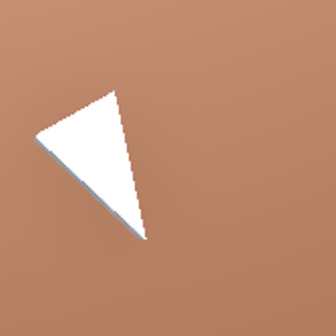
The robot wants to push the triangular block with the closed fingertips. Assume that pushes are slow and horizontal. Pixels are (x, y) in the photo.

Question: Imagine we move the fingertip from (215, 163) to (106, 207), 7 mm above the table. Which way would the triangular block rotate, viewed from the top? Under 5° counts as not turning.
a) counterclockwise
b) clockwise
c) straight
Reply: b
